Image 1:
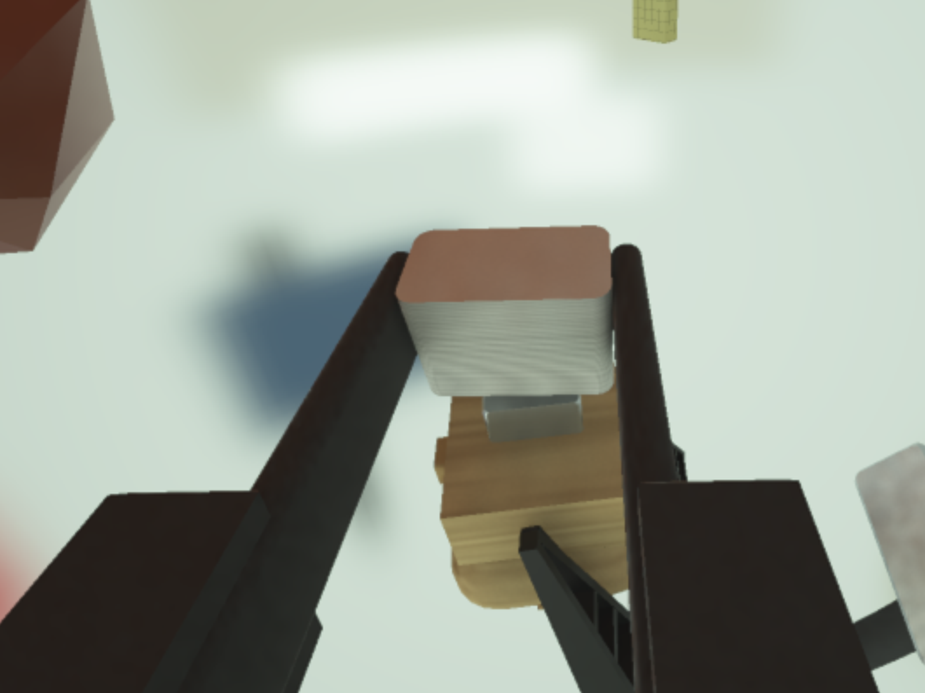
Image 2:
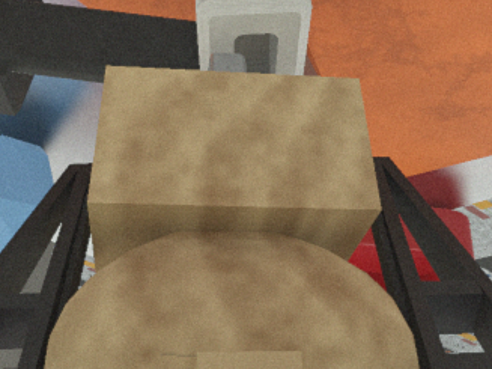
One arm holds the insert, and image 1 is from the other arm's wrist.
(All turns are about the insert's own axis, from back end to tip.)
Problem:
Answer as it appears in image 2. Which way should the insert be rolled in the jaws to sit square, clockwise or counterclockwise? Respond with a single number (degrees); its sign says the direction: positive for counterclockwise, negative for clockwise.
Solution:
+7
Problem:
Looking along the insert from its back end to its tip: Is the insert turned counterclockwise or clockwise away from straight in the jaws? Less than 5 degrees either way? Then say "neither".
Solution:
Clockwise
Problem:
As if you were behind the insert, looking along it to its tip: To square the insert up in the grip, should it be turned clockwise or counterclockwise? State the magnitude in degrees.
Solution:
7 degrees counterclockwise
